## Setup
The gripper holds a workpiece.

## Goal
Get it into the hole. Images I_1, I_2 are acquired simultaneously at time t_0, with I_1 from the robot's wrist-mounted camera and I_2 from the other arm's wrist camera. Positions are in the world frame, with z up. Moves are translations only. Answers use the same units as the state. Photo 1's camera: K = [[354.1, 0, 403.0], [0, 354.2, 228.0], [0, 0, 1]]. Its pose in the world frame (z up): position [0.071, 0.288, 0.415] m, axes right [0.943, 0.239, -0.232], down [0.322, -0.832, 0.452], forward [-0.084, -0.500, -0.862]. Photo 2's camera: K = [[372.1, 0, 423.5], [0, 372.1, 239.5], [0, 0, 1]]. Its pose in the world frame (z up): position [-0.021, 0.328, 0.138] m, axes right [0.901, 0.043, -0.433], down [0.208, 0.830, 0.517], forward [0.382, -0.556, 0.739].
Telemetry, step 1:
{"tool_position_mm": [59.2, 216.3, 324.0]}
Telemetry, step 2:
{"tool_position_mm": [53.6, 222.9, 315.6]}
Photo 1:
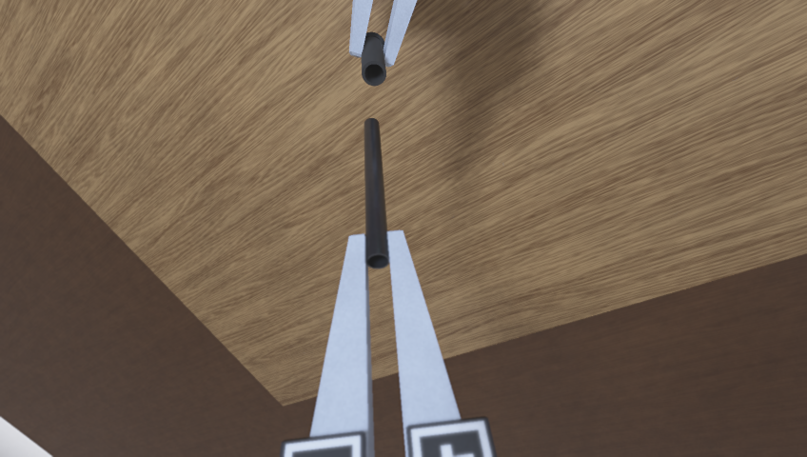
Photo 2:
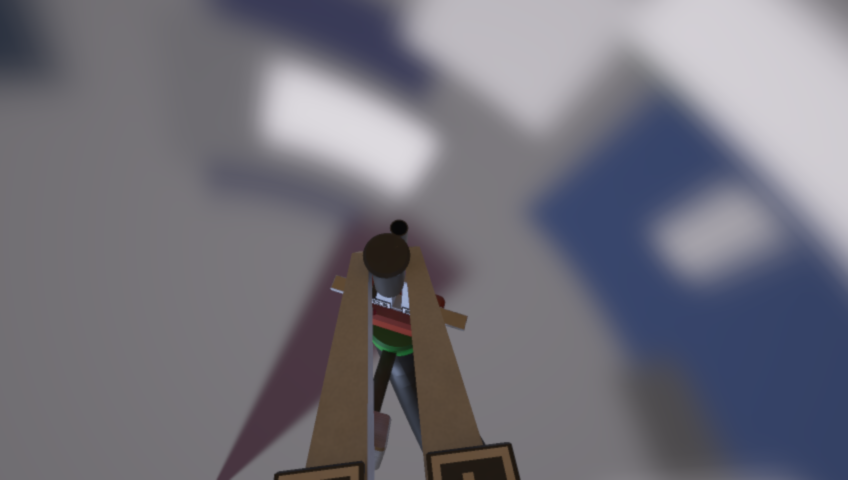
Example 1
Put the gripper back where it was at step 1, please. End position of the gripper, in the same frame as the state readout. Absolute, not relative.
[59.2, 216.3, 324.0]
